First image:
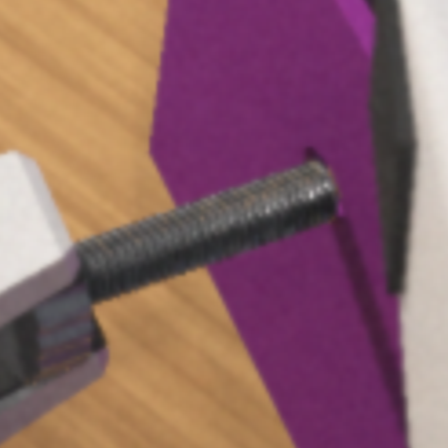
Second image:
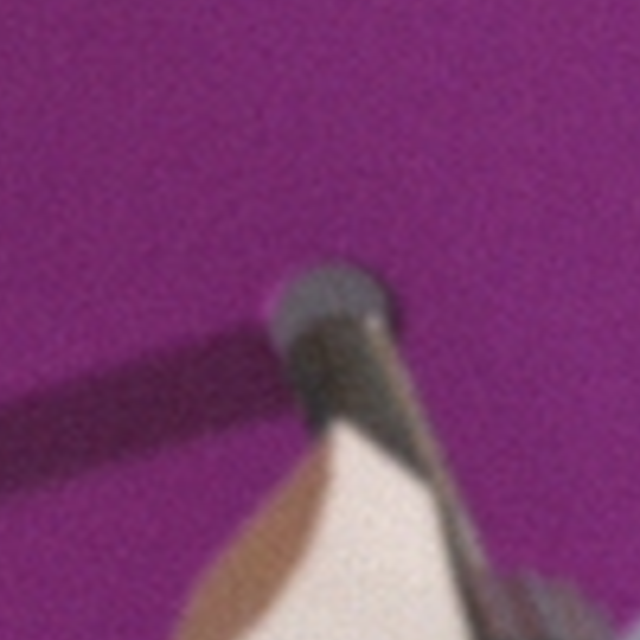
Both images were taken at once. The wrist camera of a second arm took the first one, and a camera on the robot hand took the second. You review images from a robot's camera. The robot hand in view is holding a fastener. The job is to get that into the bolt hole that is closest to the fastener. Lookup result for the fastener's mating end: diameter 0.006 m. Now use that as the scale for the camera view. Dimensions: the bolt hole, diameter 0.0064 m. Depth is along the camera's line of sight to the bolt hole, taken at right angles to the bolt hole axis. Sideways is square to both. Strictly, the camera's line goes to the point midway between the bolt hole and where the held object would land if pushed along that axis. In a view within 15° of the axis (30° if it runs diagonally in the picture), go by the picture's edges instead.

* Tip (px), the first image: (322, 191)
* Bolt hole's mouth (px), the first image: (323, 186)
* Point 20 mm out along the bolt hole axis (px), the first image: (133, 266)
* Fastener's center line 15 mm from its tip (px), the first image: (185, 238)
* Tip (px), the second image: (335, 353)
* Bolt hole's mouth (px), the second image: (330, 326)
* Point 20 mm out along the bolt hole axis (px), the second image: (371, 514)
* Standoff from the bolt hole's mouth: 1 mm
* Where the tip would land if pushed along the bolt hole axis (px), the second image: (334, 348)
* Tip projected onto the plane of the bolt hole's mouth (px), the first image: (328, 188)

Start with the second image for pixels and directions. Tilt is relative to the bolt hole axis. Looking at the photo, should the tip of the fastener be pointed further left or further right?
It should be pointed further right.

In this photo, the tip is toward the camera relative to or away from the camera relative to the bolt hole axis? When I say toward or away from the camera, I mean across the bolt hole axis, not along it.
Away

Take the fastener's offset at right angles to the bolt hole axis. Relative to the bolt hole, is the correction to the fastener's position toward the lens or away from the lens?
Toward the lens

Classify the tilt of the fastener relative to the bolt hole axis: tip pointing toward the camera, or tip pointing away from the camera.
Toward

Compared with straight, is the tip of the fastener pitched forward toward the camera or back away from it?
The tip is pitched forward toward the camera.

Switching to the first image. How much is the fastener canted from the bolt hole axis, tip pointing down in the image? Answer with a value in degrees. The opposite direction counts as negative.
3

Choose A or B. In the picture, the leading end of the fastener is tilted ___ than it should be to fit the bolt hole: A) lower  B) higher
A
